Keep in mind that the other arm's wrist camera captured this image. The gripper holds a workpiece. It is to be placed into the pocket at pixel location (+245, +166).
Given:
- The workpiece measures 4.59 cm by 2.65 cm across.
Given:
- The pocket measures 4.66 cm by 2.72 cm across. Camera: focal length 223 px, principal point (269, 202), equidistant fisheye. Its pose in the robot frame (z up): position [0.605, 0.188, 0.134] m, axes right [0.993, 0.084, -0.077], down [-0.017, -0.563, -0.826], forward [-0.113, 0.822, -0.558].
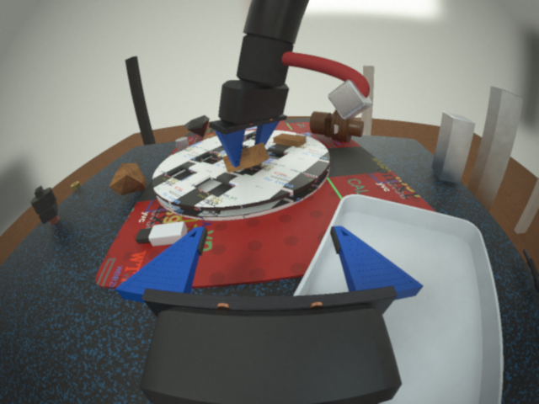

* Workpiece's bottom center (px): (248, 166)
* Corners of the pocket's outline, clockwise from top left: (225, 167), (239, 159), (265, 166), (251, 174)
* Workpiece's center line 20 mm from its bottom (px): (242, 150)
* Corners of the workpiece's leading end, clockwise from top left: (228, 172), (242, 166), (268, 159), (254, 166)
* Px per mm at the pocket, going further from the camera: 0.3
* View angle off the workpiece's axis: 85°
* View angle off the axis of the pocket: 66°
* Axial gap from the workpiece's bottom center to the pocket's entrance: 9 mm
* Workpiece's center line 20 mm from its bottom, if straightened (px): (246, 150)
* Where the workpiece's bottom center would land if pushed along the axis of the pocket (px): (249, 173)
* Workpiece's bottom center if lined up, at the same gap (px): (244, 159)
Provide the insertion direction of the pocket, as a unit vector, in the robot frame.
[0.00, 0.00, -1.00]
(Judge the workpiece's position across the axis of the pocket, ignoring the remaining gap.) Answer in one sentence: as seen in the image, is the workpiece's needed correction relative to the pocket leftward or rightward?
Its needed correction is leftward.
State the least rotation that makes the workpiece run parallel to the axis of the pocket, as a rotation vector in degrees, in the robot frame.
[15, 16, 0]
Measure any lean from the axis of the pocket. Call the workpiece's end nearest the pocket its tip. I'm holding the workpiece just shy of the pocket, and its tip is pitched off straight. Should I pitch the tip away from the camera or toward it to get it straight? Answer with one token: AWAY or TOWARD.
AWAY
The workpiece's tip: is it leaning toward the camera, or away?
toward
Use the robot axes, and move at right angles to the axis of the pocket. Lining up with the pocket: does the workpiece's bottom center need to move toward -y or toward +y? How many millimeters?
Unclear from this view: somewhere between 11 mm +y and 23 mm +y. I'd look again from closer, or from another side.
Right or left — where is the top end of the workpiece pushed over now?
It is pushed over to the left.
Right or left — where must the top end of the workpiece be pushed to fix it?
It must be pushed to the right.
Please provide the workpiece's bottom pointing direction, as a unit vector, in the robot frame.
[0.28, -0.26, -0.93]
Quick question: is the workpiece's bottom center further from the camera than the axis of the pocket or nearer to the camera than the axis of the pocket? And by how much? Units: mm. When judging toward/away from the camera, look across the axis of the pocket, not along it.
Unclear from this view: somewhere between 30 mm nearer and 16 mm nearer. A closer look or another angle would help.
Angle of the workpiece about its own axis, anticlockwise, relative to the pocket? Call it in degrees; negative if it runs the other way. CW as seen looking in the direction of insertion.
3
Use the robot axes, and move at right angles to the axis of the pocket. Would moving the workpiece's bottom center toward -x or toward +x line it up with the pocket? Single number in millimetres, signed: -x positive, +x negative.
9
